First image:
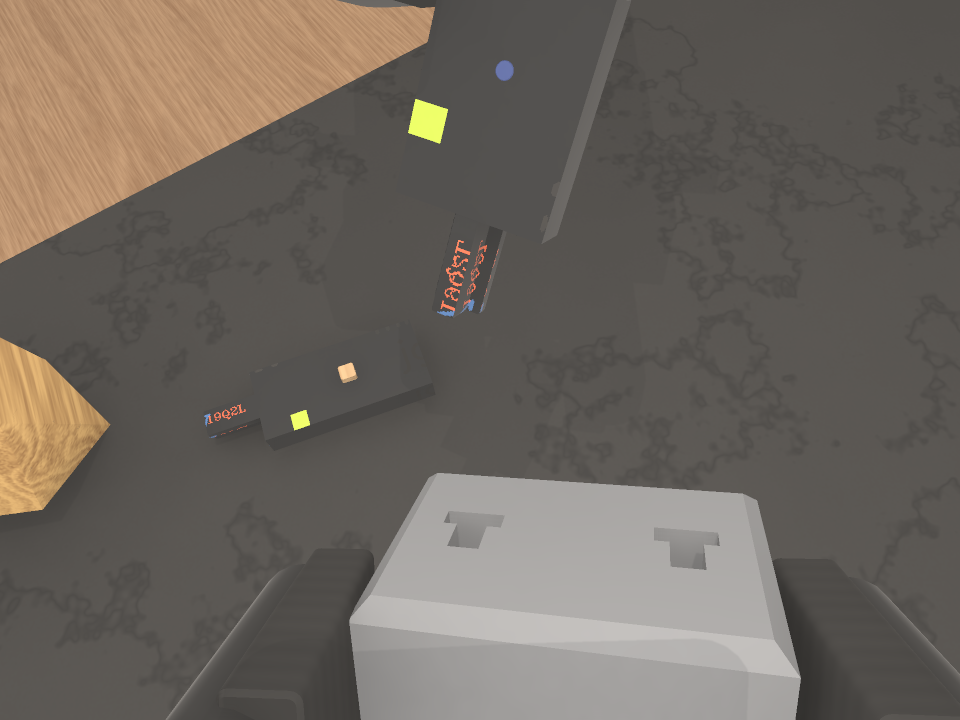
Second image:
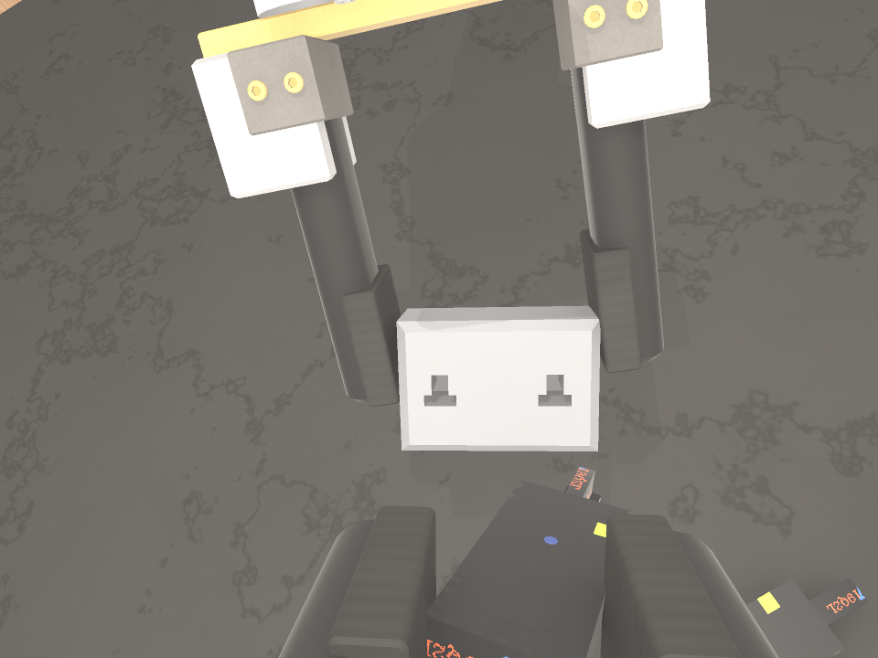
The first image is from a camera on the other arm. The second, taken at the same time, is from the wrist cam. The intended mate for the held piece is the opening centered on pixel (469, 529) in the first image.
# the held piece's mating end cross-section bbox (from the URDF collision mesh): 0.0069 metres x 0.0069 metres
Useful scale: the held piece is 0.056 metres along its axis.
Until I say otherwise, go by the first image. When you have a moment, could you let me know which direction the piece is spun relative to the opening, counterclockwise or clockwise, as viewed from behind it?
Clockwise
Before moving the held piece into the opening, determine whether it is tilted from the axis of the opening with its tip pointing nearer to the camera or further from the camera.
Further
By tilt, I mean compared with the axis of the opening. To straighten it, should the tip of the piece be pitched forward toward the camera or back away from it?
The tip should be pitched forward toward the camera.
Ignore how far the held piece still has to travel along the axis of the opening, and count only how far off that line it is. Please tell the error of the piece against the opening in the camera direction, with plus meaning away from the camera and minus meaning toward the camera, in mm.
+12.2 mm
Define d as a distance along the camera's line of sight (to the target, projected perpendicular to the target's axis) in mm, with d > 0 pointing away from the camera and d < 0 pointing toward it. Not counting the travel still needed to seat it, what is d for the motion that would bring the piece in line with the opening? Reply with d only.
-12.2
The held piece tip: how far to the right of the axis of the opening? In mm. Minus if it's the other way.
-0.3
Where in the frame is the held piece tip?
(452,308)
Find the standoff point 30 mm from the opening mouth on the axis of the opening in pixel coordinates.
(454,310)
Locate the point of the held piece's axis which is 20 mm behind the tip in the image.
(491,160)
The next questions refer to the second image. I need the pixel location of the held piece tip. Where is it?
(585,483)
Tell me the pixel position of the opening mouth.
(555,390)
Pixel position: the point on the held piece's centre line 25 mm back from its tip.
(555,544)
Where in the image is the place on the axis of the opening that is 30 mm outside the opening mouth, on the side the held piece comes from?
(568,434)
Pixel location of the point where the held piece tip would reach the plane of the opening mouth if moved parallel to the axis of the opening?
(570,437)
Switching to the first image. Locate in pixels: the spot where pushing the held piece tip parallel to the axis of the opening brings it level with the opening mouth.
(464,482)
